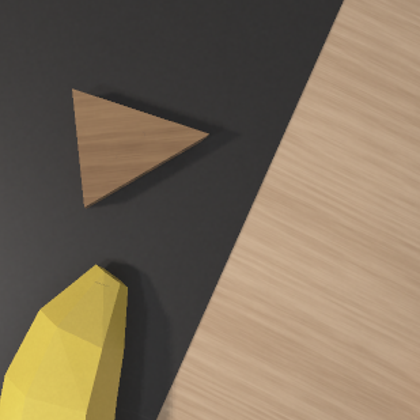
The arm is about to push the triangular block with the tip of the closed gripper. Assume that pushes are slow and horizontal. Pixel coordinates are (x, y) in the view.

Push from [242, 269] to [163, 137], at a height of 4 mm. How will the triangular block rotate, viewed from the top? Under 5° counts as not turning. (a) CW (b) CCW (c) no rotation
b
